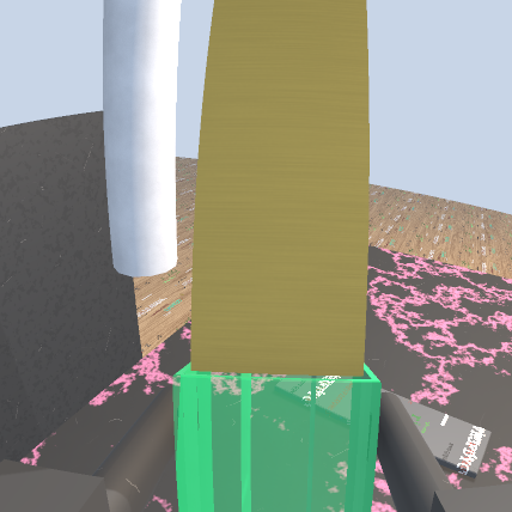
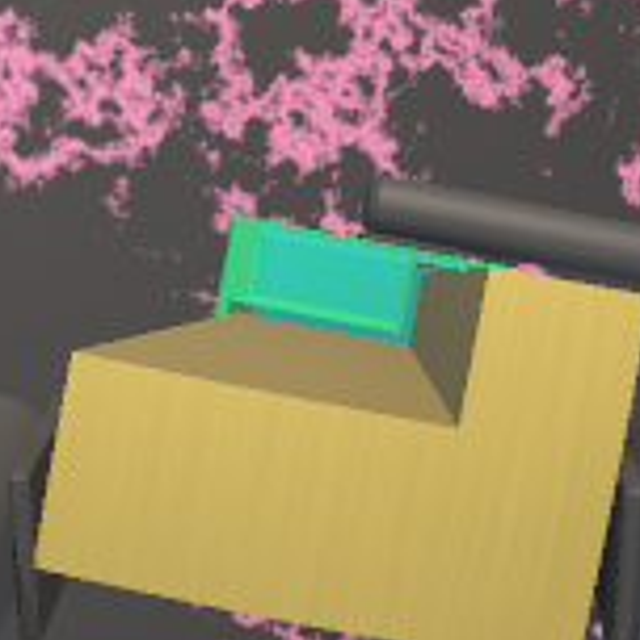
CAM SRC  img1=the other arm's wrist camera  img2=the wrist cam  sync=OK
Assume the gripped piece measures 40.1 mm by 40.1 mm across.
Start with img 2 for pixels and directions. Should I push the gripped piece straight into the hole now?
Yes. It's lined up and straight, so slide it straight in.
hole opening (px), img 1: (279, 360)
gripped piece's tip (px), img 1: (279, 359)
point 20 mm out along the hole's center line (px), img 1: (281, 287)
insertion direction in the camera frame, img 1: [-0.03, 1.00, 0.04]
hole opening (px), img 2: (350, 384)
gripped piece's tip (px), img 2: (349, 385)
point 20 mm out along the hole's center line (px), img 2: (348, 393)
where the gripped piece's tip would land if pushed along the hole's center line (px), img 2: (349, 385)
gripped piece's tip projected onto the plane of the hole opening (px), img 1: (279, 360)
